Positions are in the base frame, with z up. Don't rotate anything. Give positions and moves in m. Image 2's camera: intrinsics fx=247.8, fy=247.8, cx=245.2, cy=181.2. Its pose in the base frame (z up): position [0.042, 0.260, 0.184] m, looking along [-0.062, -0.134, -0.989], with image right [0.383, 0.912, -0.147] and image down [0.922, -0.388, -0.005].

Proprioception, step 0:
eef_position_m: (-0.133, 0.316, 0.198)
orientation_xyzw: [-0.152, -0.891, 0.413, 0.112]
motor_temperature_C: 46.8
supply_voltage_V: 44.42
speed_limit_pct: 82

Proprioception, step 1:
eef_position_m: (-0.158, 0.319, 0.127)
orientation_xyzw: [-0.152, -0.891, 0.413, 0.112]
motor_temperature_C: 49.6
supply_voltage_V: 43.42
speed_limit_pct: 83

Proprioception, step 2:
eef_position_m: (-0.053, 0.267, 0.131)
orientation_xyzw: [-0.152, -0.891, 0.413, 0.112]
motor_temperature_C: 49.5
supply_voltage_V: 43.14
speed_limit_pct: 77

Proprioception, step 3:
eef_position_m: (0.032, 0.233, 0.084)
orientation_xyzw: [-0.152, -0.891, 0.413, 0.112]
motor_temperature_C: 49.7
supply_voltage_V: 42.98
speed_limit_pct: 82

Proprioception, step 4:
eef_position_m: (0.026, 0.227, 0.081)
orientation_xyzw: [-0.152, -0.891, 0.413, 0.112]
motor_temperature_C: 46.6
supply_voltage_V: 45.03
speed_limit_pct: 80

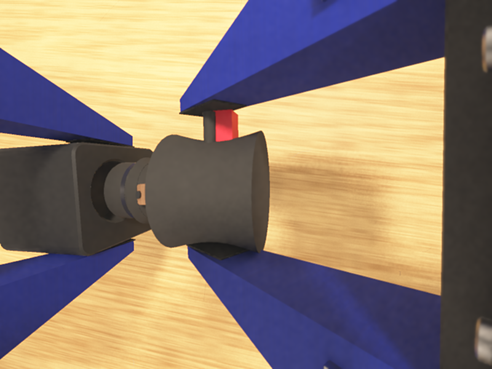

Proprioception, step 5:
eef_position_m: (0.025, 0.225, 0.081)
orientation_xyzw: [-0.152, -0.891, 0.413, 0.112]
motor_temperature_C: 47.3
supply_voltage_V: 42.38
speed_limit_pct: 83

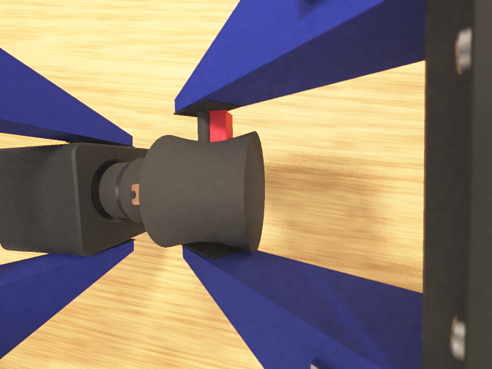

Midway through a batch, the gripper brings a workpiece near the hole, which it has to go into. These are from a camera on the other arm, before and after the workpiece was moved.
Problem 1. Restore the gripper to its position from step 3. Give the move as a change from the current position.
(0.007, 0.008, 0.003)
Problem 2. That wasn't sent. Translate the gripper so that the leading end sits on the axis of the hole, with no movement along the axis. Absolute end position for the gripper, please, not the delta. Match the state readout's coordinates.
(0.025, 0.225, 0.082)
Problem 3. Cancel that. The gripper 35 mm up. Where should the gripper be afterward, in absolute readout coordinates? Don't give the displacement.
(0.025, 0.225, 0.116)
